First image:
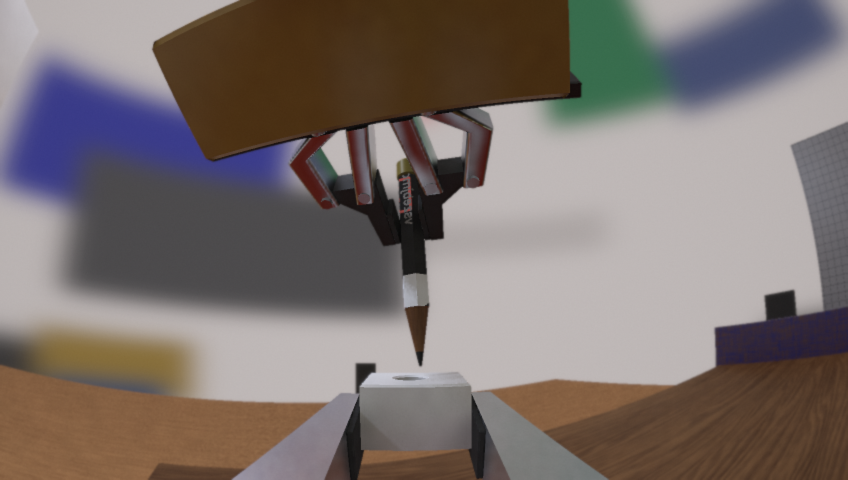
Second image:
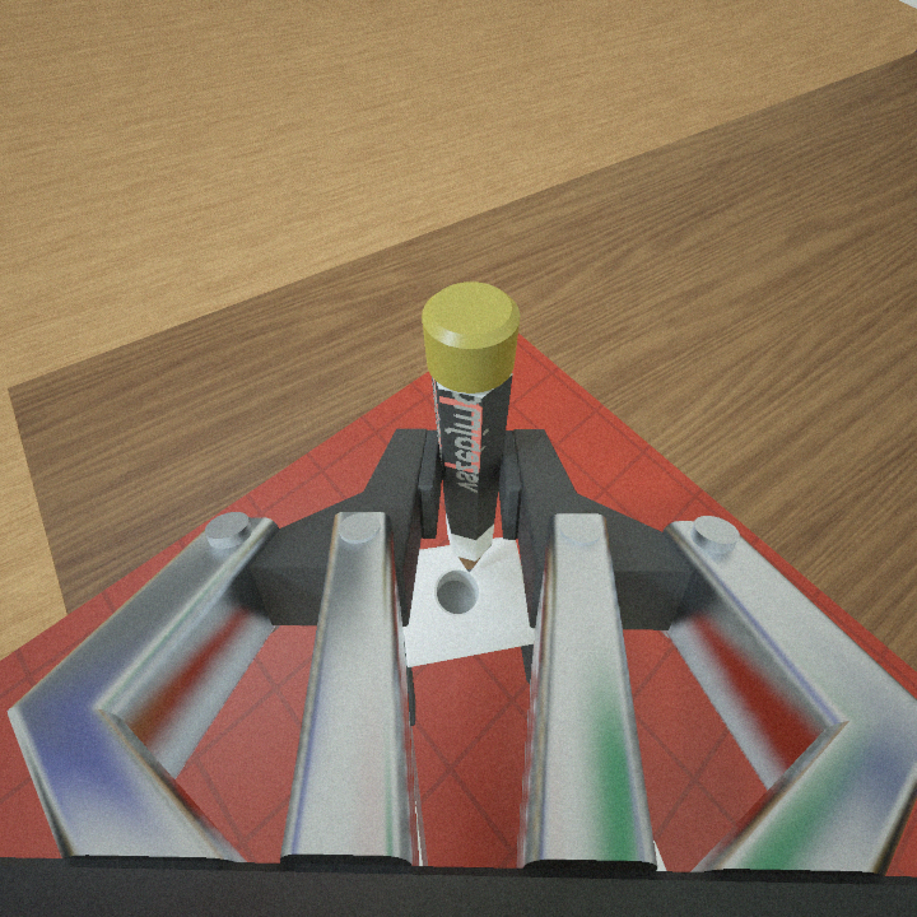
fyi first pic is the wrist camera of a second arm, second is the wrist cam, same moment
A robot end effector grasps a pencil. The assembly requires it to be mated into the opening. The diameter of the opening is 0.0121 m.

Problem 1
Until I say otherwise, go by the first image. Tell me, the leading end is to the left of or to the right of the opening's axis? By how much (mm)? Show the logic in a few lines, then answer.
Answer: Leading end at (420, 366), opening at (410, 377)
Gap along the axis ≈ 3.6 mm
Pushed straight in, it lands at (420, 375)
Its miss has a component of 10.4 px to the right
Scale that way ≈ 2.7 px/mm
Offset = 10.4 / 2.7 = 3.9 mm
Answer: Right, 3.9 mm
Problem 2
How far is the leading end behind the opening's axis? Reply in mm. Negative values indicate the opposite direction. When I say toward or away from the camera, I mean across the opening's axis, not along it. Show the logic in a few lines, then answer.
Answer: Leading end at (420, 366), opening at (410, 377)
Gap along the axis ≈ 3.6 mm
Pushed straight in, it lands at (420, 375)
Its miss has a component of 1.8 px away from the viewer
Scale that way ≈ 0.38 px/mm
Offset = 1.8 / 0.38 = 4.7 mm
Answer: 4.7
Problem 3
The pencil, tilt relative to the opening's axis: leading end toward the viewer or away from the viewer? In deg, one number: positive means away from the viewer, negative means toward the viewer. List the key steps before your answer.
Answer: Leading end at (420, 366)
50 mm back along its center line: (412, 243)
If it were straight, that would be at (419, 237)
The difference has a component of 4.3 px away from the viewer
At about 0.54 px/mm, that's 4.3 / 0.54 = 8.0 mm
Its rear end leans asin(8.0 / 50) = 9° that way, so its leading end points toward the viewer
Answer: -9
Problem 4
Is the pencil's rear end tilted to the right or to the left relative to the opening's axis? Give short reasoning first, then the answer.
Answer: Leading end at (420, 366)
50 mm back along its center line: (412, 243)
If it were straight, that would be at (419, 237)
The difference has a component of 6.3 px to the left
At about 2.49 px/mm, that's 6.3 / 2.49 = 2.5 mm
Its rear end leans asin(2.5 / 50) = 3° that way, so its leading end points to the right
Answer: Left
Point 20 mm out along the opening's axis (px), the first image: (409, 323)
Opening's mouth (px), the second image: (457, 591)
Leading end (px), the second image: (469, 570)
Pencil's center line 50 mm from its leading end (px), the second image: (469, 483)
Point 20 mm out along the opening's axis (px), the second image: (462, 580)
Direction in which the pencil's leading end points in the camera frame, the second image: [0.01, 0.55, 0.84]
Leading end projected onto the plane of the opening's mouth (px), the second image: (468, 572)
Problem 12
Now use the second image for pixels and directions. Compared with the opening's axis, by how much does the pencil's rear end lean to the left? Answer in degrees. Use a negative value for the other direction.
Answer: 4
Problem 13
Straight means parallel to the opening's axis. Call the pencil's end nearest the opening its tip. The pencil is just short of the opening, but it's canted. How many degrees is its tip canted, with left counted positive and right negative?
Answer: -4°
